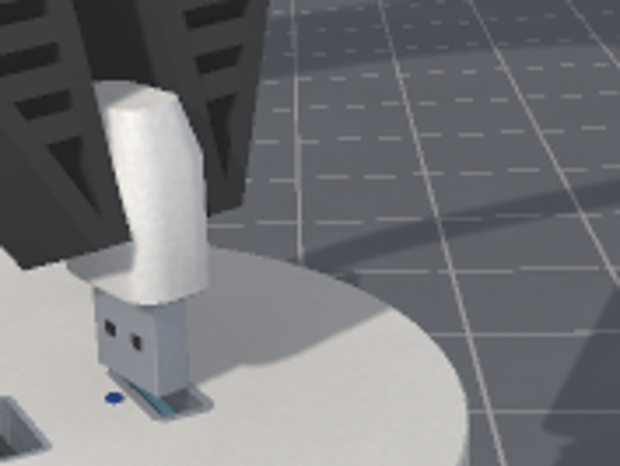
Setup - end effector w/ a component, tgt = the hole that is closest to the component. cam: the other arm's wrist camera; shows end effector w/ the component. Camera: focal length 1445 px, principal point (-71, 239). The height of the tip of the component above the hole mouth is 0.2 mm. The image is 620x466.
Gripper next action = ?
Twist the component 10.3 degrees clockwise, as seen from its top. Shift the component 1.6 mm right and 3.0 mm to the near side. Then guide it straight in.
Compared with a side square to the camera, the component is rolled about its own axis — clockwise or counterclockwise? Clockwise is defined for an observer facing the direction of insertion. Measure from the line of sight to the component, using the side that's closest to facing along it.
counterclockwise
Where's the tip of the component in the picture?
(143, 375)
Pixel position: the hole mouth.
(159, 388)
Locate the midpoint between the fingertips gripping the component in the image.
(129, 239)
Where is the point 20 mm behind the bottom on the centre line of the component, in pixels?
(130, 210)
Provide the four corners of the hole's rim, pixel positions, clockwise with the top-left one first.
(114, 371), (155, 361), (206, 406), (162, 417)
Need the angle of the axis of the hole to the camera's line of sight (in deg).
62.6
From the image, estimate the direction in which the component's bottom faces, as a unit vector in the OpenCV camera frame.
[0.12, 0.93, 0.34]
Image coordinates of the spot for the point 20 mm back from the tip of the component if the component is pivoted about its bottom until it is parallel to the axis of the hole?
(131, 211)
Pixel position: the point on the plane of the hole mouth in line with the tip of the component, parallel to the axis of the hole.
(143, 377)
